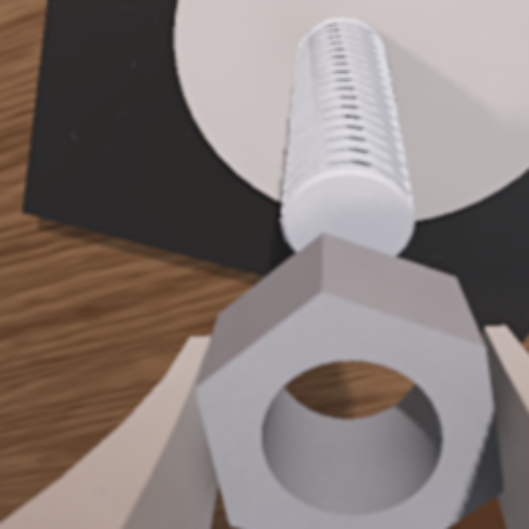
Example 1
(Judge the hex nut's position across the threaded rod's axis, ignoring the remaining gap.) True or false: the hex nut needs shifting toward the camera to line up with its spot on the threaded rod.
True
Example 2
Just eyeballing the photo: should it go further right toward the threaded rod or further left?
It should go further right.
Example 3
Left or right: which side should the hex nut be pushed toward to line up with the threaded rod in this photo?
right
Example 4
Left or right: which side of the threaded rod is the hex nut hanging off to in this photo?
left
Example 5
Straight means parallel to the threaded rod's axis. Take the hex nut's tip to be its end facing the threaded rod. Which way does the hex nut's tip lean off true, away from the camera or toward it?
Away
